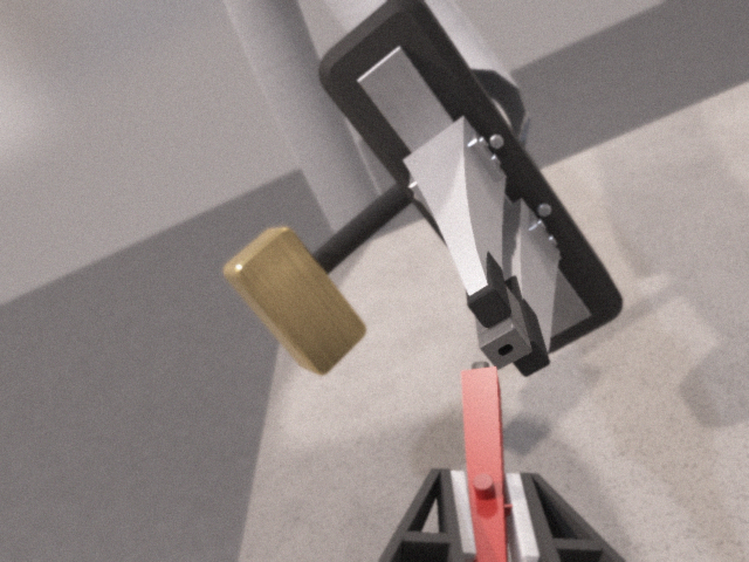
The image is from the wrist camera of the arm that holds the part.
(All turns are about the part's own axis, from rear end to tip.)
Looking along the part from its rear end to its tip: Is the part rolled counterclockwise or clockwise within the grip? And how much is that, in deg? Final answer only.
counterclockwise, 17 degrees
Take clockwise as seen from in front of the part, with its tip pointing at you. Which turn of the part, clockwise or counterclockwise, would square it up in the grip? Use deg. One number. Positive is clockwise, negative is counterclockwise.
-17
